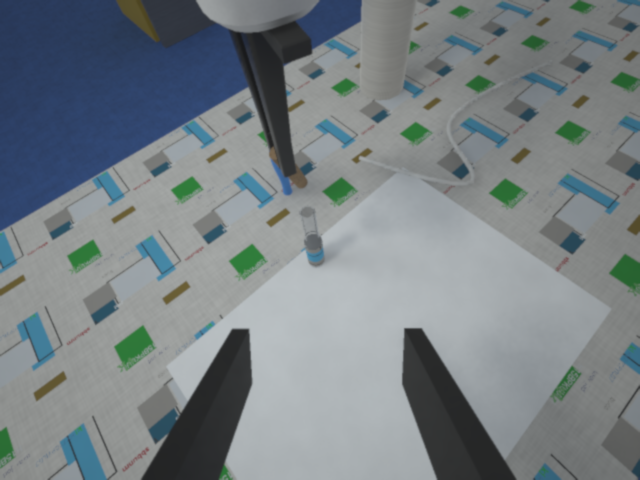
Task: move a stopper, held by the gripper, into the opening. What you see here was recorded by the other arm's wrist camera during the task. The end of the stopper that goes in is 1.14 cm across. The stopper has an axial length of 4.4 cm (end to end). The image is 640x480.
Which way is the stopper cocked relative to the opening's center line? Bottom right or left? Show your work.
Bottom at (302, 183)
10 mm back along its center line: (296, 176)
If it were straight, that would be at (300, 175)
The difference has a component of 3.9 px left
At about 1.28 px/mm, that's 3.9 / 1.28 = 3.0 mm
Its tail end leans asin(3.0 / 10) = 17° that way, so its bottom points right
=> right
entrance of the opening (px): (307, 212)
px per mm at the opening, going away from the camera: 0.9
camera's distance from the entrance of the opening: 30.3 cm
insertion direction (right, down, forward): [0.07, 0.49, 0.87]
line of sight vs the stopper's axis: 39°
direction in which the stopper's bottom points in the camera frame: [0.35, 0.34, 0.87]
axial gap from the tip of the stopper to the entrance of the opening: 41.6 mm
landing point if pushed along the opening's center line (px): (307, 211)
